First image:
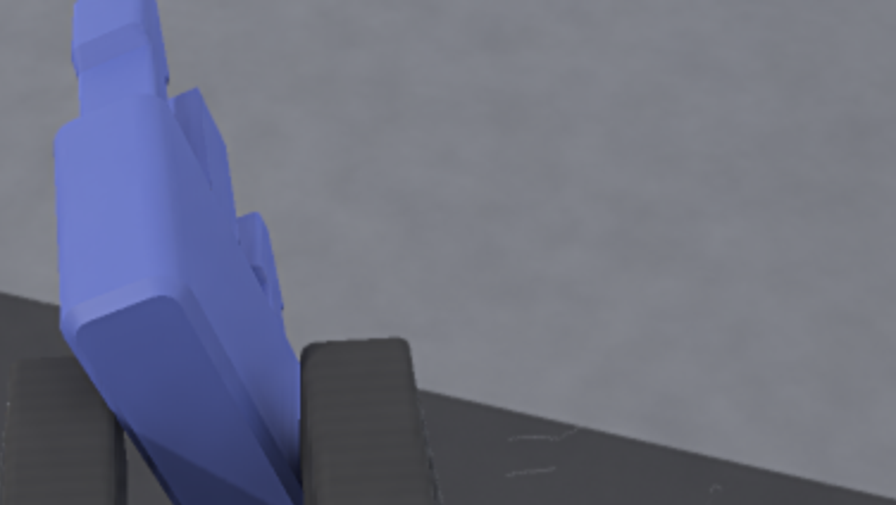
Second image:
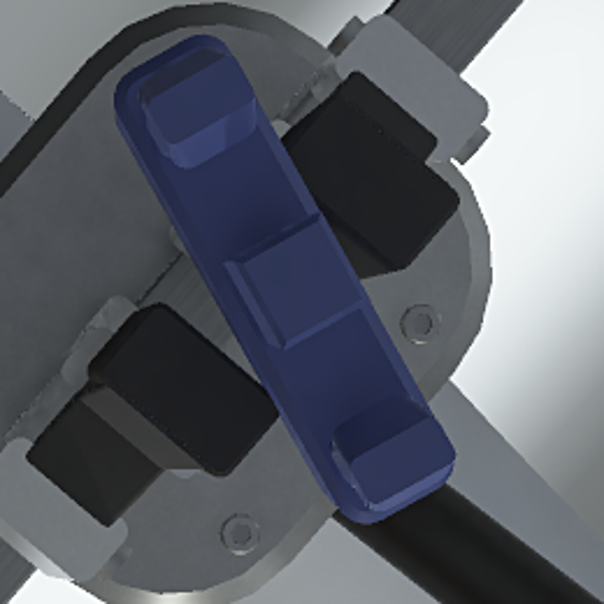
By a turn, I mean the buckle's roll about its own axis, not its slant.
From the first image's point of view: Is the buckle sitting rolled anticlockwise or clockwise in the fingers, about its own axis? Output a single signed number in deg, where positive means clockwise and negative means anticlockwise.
-20.0
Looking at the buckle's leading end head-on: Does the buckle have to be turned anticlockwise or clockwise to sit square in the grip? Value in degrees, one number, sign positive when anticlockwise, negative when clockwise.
20.0
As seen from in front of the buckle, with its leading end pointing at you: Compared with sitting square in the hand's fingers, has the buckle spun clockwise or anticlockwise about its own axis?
Clockwise
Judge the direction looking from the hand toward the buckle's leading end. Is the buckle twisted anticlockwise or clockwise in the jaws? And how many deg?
Anticlockwise, 20.0°
